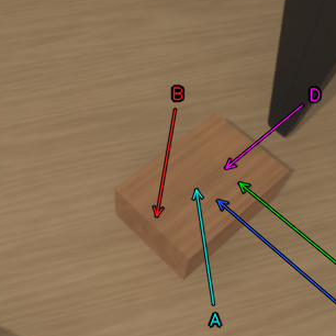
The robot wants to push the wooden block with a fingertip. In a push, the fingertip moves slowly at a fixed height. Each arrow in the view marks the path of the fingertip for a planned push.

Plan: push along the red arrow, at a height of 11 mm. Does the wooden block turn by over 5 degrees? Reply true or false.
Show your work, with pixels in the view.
The push goes from (175, 109) to (156, 216).
In the view, it goes mostly down.
The center of mass is at (199, 193).
The push's line passes left of the center of mass.
Pushing down, left of the center of mass, turns it counterclockwise.
Answer: true
